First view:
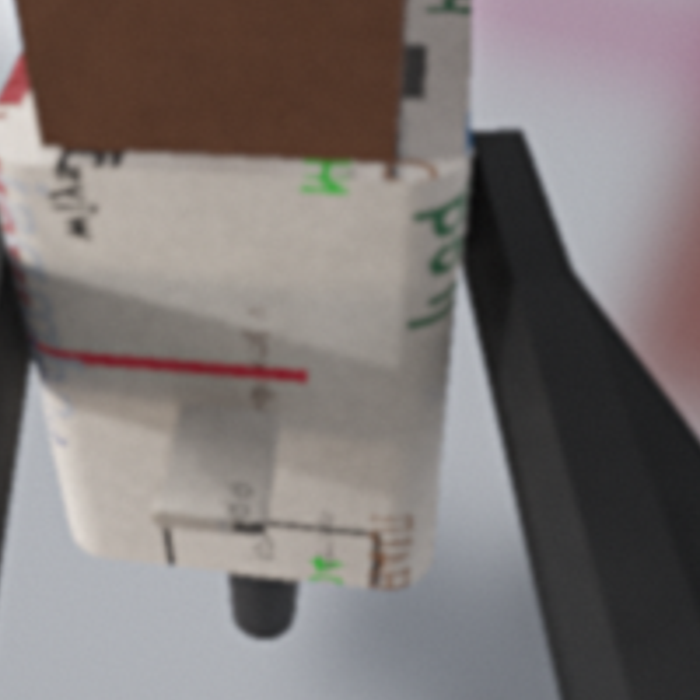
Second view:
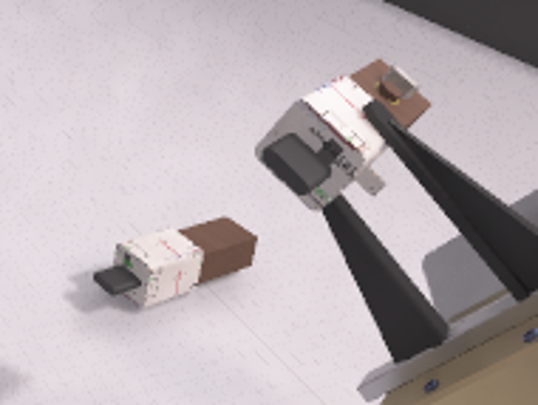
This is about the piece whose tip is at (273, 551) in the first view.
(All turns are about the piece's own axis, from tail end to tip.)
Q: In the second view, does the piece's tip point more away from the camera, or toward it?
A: Toward

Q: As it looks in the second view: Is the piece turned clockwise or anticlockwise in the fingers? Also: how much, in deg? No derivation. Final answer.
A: Anticlockwise, 9°

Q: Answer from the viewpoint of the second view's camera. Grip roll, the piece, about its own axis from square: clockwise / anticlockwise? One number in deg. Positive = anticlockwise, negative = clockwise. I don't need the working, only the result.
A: +9

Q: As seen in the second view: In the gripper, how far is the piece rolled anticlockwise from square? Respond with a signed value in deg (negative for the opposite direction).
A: +9

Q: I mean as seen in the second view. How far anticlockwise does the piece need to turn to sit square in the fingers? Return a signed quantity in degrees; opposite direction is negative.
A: -9
